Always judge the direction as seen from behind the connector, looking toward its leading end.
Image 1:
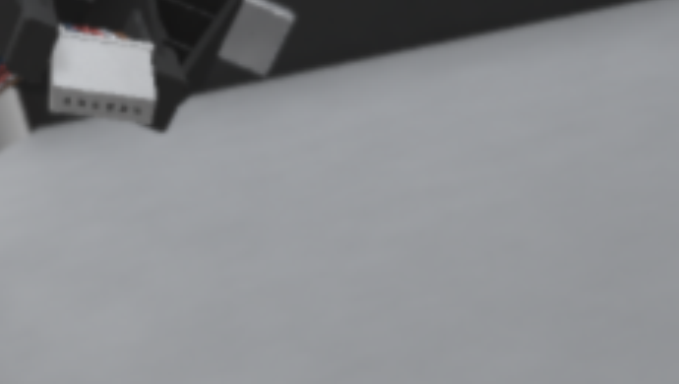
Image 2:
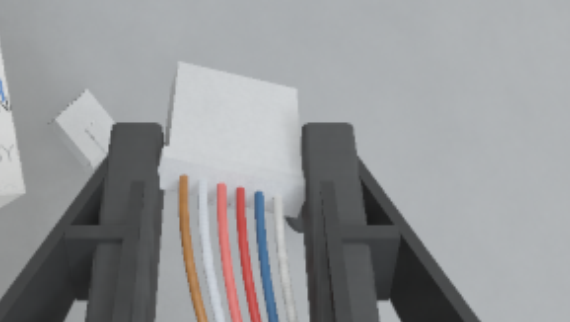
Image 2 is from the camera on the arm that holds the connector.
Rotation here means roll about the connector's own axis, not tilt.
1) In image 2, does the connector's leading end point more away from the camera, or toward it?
away
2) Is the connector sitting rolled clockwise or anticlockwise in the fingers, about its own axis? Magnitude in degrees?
15° clockwise
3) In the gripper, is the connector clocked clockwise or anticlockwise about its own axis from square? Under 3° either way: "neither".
clockwise
